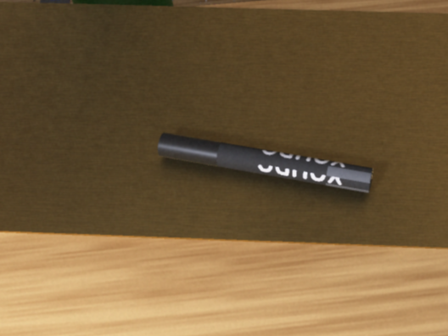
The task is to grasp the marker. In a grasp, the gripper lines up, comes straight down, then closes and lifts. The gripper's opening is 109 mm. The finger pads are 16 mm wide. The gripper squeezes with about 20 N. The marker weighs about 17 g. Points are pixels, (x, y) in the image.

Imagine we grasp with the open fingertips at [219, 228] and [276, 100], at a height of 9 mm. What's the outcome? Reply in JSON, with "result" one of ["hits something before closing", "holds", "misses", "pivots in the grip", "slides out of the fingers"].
{"result": "holds"}
